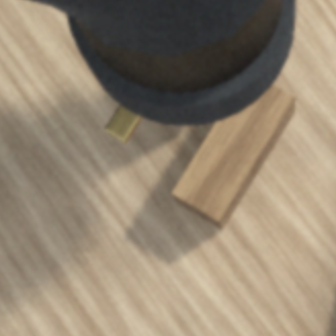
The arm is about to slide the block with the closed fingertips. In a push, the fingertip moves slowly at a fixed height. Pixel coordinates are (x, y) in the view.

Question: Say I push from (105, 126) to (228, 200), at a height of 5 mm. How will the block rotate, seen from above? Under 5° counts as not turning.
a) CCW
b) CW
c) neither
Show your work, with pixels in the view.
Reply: In the view, it goes mostly right.
The center of mass is at (235, 151). Projected to the push's height, it's at (236, 156).
The push's line passes below the center of mass.
Pushing right, below the center of mass, turns it counterclockwise.
Answer: a
